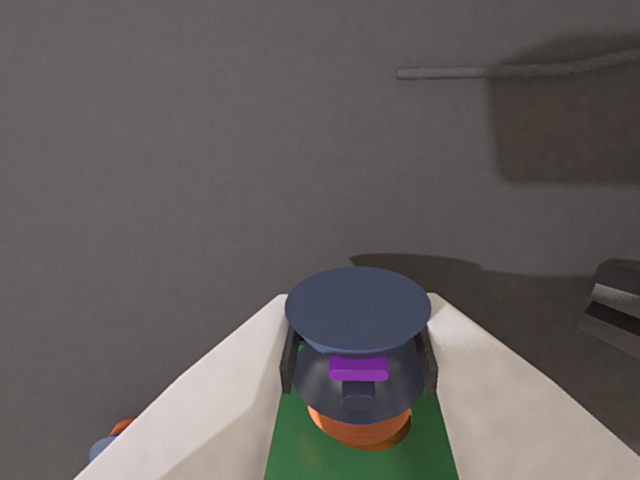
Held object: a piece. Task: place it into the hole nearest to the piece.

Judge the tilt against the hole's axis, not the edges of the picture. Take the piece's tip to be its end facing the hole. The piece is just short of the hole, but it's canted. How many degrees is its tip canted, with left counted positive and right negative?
-8°
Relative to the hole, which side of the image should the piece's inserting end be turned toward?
Left
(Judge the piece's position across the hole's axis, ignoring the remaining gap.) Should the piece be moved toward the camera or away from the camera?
away from the camera
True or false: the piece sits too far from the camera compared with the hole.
False
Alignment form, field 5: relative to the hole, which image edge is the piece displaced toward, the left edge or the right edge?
Left edge
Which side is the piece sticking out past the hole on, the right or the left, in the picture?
left
